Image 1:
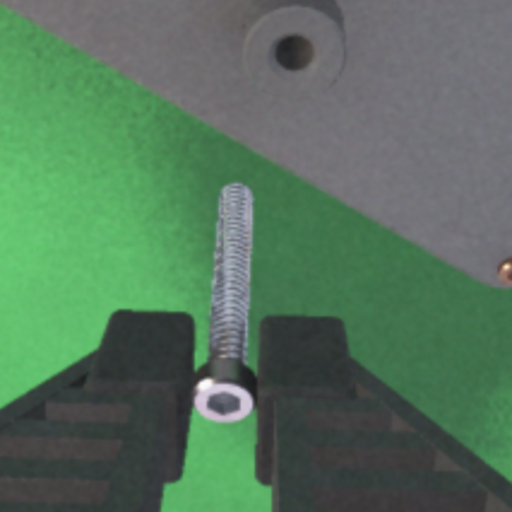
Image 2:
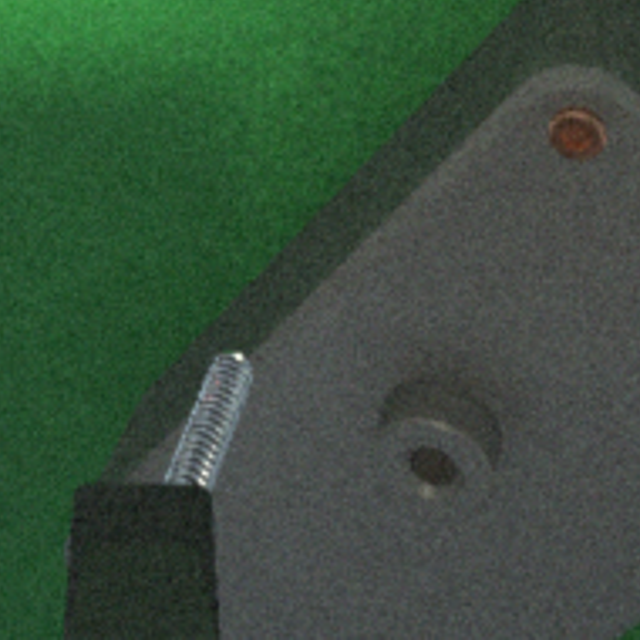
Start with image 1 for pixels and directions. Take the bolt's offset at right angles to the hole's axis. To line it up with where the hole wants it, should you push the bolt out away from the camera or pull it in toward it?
Pull in
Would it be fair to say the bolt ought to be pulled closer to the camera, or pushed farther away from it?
pulled
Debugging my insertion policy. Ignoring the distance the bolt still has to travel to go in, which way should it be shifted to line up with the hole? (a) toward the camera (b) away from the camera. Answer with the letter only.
a
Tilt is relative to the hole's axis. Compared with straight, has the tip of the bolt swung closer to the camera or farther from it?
farther
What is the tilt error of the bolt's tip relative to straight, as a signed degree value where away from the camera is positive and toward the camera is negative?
+2°
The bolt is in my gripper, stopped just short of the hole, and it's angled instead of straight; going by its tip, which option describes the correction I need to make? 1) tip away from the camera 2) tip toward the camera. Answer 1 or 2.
2
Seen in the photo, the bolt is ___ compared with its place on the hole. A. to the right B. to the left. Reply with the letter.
B
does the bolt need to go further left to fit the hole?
no
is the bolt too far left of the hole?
yes
